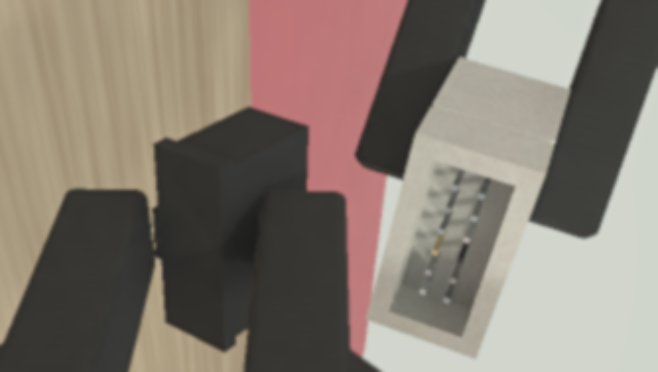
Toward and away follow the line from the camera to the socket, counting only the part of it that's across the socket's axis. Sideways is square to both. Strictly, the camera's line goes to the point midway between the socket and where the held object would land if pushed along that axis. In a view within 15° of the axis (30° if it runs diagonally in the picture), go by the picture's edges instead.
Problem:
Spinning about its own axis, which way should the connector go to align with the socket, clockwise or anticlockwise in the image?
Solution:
It should go clockwise.

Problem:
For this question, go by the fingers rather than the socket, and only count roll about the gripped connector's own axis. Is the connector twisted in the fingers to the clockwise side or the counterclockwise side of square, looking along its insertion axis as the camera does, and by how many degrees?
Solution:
the clockwise side, 2 degrees

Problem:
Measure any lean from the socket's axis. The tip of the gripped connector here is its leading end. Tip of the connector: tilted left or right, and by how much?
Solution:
Right by 17°

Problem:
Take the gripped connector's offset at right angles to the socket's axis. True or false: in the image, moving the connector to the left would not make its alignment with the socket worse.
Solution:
False
